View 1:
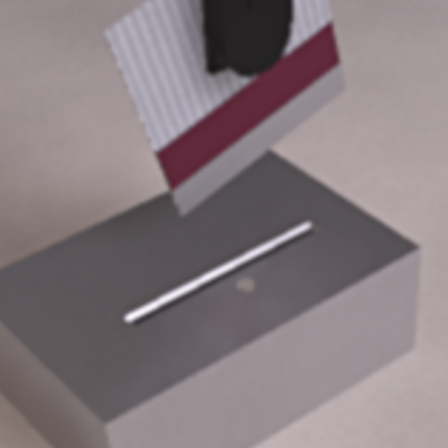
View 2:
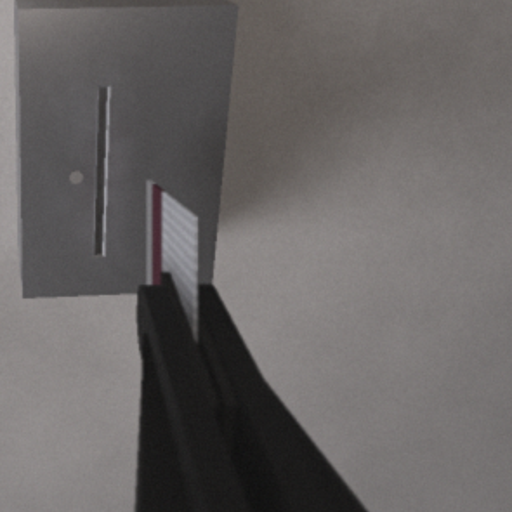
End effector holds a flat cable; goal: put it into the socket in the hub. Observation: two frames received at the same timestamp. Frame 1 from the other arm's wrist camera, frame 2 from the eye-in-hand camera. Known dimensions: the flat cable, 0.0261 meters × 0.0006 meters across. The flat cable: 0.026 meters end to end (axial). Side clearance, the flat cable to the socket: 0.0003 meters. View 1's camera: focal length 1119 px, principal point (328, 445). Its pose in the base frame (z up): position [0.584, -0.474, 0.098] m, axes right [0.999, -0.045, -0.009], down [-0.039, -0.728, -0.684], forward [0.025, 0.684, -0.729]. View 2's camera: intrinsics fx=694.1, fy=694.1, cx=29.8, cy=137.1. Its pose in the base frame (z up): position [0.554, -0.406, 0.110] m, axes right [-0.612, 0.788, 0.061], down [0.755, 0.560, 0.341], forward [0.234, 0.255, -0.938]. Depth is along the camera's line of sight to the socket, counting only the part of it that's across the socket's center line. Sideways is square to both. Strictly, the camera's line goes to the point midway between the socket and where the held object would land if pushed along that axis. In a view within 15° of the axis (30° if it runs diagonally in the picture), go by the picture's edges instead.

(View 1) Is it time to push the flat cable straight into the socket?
No. Swing the flat cable's back end 11° right and 11° to the far side, pivoting on its leading end. Shift the flat cable 5.6 mm left and 10.9 mm to the near side. Then guide it straight in.
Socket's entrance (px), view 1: (226, 271)
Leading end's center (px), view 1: (264, 150)
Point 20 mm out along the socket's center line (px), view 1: (211, 119)
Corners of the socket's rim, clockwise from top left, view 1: (128, 318), (309, 224), (316, 229), (134, 323)
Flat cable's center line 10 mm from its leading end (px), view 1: (244, 83)
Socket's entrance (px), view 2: (101, 175)
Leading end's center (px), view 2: (148, 271)
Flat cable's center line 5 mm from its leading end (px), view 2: (155, 281)
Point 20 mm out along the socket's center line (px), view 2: (127, 240)
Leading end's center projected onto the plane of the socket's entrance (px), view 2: (135, 240)
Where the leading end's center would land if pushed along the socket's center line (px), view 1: (268, 214)
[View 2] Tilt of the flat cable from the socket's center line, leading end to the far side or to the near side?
Far side
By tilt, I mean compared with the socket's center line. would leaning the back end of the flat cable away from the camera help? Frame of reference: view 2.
yes
